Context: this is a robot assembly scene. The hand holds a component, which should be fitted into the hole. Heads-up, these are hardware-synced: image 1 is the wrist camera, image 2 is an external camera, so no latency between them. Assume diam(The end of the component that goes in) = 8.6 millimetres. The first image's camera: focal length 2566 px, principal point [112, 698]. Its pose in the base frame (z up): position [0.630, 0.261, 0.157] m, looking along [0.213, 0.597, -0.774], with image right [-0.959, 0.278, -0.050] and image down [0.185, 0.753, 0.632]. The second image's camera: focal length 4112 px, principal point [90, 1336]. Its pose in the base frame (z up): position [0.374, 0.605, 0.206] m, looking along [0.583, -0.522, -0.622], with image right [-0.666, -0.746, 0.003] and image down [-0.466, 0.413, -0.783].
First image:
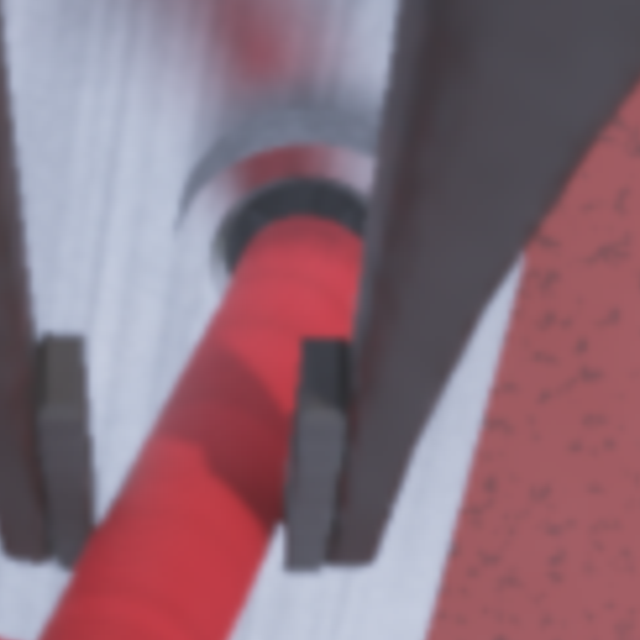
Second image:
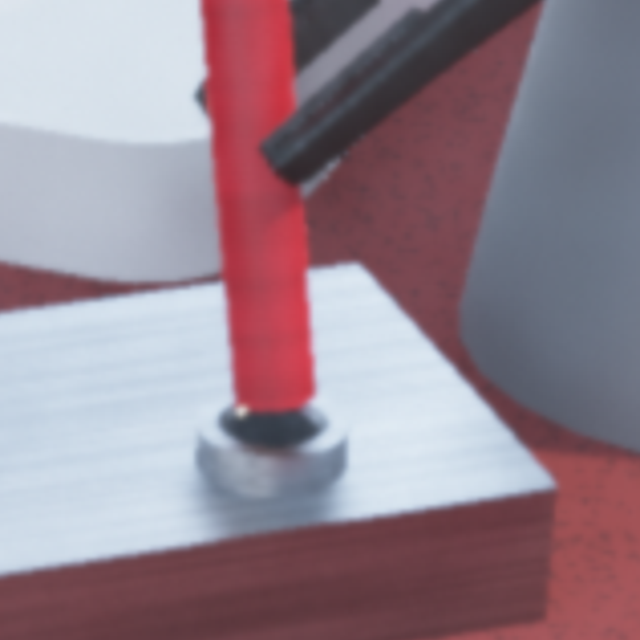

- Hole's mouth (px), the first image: [303, 261]
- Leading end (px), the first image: [310, 282]
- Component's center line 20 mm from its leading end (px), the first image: [222, 462]
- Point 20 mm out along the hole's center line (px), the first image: [306, 445]
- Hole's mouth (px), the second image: [272, 421]
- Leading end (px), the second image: [275, 399]
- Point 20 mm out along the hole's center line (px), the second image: [278, 232]
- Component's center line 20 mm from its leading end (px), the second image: [258, 196]
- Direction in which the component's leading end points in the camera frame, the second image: [0.10, 0.90, 0.43]
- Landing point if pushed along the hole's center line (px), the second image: [274, 423]
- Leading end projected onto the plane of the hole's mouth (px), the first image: [310, 261]
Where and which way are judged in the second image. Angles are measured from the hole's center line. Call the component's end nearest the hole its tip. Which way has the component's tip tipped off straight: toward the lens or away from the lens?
Toward the lens, by 13°.
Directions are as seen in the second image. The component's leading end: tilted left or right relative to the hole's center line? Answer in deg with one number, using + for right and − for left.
7
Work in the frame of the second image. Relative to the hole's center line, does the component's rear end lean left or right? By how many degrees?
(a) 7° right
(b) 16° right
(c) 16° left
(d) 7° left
d
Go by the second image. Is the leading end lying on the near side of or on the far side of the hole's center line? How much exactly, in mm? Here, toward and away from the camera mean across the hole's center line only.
0.4 mm to the near side
